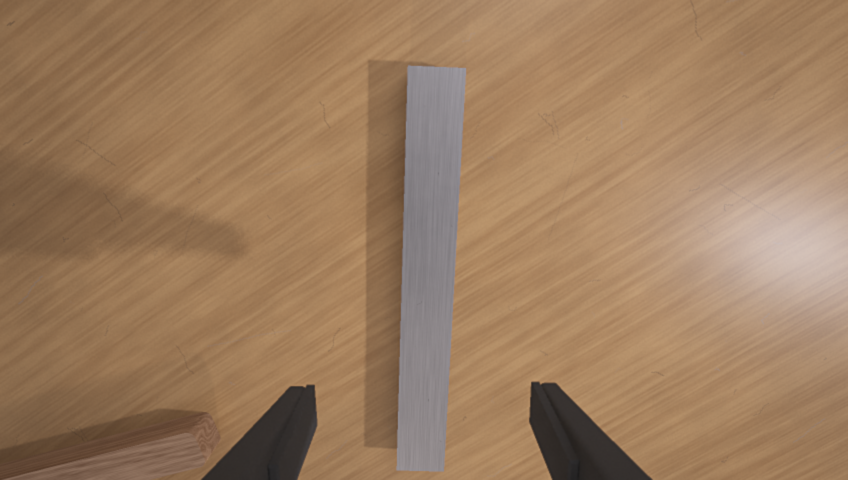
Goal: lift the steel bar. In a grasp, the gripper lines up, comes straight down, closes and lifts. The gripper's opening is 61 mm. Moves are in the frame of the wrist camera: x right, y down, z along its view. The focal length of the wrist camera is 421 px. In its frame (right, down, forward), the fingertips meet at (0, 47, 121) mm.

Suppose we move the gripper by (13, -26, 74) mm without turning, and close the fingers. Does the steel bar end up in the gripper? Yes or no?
No
